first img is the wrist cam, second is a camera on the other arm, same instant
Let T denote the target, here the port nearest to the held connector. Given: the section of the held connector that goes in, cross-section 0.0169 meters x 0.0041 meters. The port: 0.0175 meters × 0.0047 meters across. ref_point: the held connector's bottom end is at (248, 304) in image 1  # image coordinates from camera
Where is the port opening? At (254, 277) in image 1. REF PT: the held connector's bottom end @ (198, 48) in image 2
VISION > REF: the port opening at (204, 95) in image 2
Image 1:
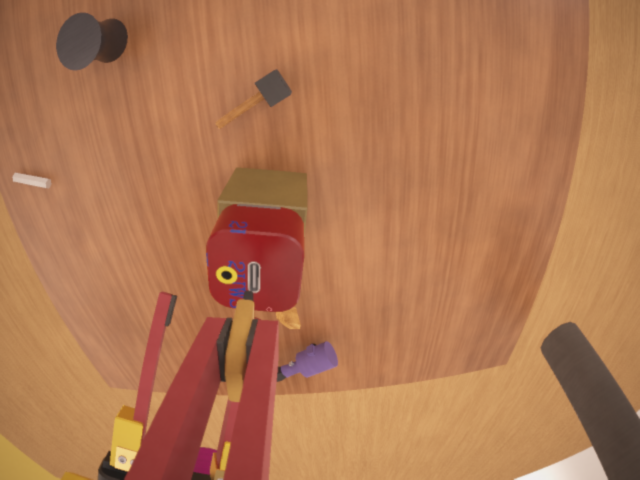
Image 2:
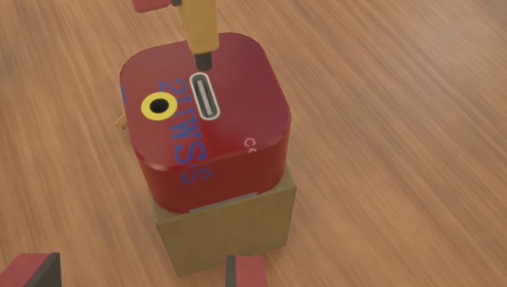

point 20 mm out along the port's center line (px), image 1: (248, 305)
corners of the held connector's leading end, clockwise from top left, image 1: (244, 289), (253, 290), (253, 318), (244, 317)
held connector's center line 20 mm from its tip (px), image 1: (243, 337)
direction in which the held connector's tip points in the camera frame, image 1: [-0.04, -0.51, 0.86]
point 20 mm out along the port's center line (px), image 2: (198, 46)
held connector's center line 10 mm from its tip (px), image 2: (194, 19)
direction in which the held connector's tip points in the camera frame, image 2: [-0.01, 0.55, 0.83]
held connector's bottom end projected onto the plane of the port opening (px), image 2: (204, 95)
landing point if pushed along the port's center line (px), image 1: (254, 278)
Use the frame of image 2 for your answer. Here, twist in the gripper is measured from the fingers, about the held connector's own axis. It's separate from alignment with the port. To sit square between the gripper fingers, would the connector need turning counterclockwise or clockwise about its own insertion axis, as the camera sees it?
Counterclockwise
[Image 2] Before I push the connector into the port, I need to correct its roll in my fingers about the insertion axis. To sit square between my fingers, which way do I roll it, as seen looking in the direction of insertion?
Counterclockwise
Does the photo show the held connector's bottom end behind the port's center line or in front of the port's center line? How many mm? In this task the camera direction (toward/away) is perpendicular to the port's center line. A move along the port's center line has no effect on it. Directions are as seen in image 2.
0.2 mm in front
